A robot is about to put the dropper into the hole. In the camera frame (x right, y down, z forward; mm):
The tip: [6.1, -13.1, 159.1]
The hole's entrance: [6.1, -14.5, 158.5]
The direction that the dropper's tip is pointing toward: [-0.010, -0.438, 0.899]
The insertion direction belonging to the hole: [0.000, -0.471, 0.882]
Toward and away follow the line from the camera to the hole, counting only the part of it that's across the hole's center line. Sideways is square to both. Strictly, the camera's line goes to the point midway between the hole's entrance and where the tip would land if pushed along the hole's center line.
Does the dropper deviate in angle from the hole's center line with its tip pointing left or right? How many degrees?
Left, 0.8°
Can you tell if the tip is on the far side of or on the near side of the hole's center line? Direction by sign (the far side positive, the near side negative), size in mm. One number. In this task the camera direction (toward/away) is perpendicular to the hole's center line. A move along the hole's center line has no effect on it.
2
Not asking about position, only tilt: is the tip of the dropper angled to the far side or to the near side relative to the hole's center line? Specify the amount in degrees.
Far side, 2.0°
